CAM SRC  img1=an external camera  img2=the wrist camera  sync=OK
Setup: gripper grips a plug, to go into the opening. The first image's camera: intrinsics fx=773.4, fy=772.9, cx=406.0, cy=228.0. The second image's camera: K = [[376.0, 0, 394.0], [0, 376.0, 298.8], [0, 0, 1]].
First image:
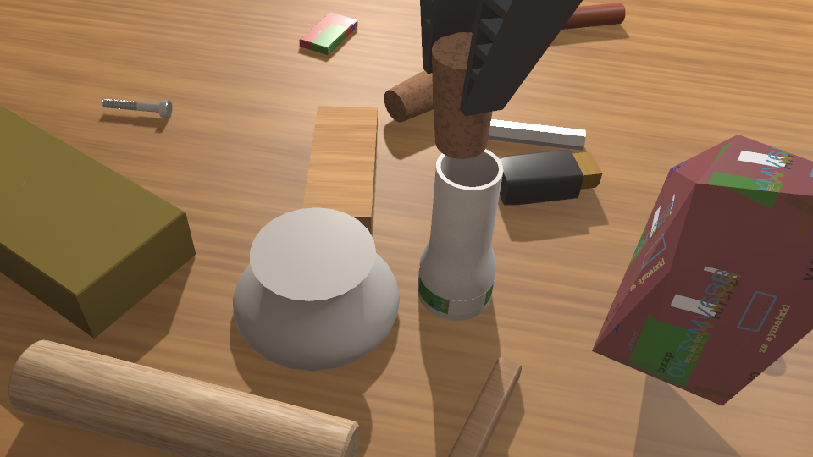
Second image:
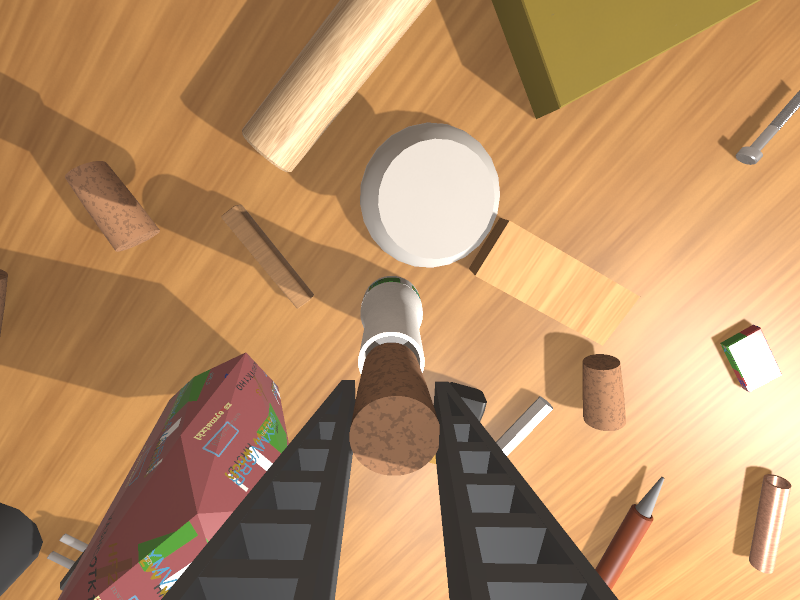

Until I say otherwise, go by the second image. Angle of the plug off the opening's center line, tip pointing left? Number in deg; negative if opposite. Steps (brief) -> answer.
Tip at [390, 367]
30 mm back along its center line: [394, 419]
If it were straight, that would be at [390, 422]
The difference has a component of 3.7 px right
At about 3.88 px/mm, that's 3.7 / 3.88 = 1.0 mm
Its back end leans asin(1.0 / 30) = 2° that way, so its tip points left
Final answer: 2
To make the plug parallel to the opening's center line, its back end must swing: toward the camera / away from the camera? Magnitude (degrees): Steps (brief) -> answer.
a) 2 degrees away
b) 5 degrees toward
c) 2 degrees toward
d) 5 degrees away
Tip at [390, 367]
30 mm back along its center line: [394, 419]
If it were straight, that would be at [390, 422]
The difference has a component of 3.2 px toward the camera
At about 3.34 px/mm, that's 3.2 / 3.34 = 1.0 mm
Its back end leans asin(1.0 / 30) = 2° that way, so its tip points away from the camera
Final answer: a
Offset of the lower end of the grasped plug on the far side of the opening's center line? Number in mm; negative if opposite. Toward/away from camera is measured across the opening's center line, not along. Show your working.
The second image: tip at [390, 367], opening at [391, 362]
The first image: tip at [461, 142], opening at [469, 167]
Let g be the gap along the axis, d the offset away from the second image's camera, and s the offset to the right in the second image
s ≈ -0.2 mm
In the second image it looks 1.7 mm out along the axis: 0.45 g + 0.89 d = 1.7
In the first image it looks 8.4 mm out along the axis: 0.75 g + 0.38 d + 0.54 s = 8.4
Solving: g = 13.9 mm, d = -5.1 mm
Final answer: -5.1
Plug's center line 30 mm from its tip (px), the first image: [464, 70]
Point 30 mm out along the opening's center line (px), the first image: [477, 101]
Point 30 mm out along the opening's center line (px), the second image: [391, 408]
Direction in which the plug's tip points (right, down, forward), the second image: [-0.04, -0.26, 0.96]
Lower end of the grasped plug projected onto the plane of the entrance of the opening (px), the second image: [391, 350]
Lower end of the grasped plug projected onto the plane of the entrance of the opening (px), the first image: [458, 171]
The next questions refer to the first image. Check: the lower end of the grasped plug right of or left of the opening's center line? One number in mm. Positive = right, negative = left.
-4.0
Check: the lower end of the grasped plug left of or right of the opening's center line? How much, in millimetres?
Left, 4.0 mm
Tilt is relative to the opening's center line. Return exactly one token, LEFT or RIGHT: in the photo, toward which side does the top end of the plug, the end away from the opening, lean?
LEFT
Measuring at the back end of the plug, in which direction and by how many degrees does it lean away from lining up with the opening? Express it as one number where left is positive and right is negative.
+3°
